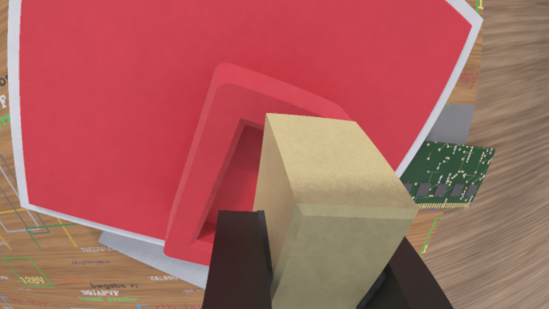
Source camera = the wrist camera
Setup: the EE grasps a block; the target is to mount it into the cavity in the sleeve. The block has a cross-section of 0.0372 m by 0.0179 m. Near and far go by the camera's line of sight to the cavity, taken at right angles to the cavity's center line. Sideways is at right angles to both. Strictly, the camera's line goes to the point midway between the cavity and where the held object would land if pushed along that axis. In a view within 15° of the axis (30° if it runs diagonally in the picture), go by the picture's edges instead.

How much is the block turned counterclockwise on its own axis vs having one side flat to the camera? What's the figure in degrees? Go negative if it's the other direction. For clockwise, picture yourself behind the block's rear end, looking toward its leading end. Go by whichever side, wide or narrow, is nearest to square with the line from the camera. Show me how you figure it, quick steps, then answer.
Across its leading end, its midline runs from (259, 191) to (327, 195)
Square to the camera, that would run from (260, 204) to (328, 182)
So it's rolled about 25° clockwise
Final answer: -25

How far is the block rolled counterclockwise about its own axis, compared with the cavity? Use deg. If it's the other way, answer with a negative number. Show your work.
Across its leading end, its midline runs from (259, 191) to (327, 195)
Matched to the cavity, that would run from (261, 183) to (323, 202)
So it's rolled about 16° counterclockwise
Final answer: 16

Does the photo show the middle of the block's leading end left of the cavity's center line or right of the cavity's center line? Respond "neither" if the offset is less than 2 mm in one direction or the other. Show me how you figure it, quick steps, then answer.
Leading end at (294, 193), cavity at (255, 205)
Gap along the axis ≈ 9.3 mm
Pushed straight in, it lands at (287, 169)
Its miss has a component of 39.0 px right
Scale that way ≈ 3.89 px/mm
Offset = 39.0 / 3.89 = 10.0 mm
Final answer: Right

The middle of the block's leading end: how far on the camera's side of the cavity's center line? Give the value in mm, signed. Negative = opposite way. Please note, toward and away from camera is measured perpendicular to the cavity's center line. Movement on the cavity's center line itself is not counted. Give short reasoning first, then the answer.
Leading end at (294, 193), cavity at (255, 205)
Gap along the axis ≈ 9.3 mm
Pushed straight in, it lands at (287, 169)
Its miss has a component of 28.5 px towards the camera
Scale that way ≈ 3.1 px/mm
Offset = 28.5 / 3.1 = 9.2 mm
Final answer: 9.2

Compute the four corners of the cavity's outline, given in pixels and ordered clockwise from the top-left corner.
(245, 128), (325, 155), (258, 259), (196, 244)

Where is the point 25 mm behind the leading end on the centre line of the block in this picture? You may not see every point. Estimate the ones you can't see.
(318, 291)

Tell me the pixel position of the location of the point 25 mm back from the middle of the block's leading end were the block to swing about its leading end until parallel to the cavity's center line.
(318, 291)

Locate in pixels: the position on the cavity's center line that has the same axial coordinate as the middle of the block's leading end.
(258, 230)
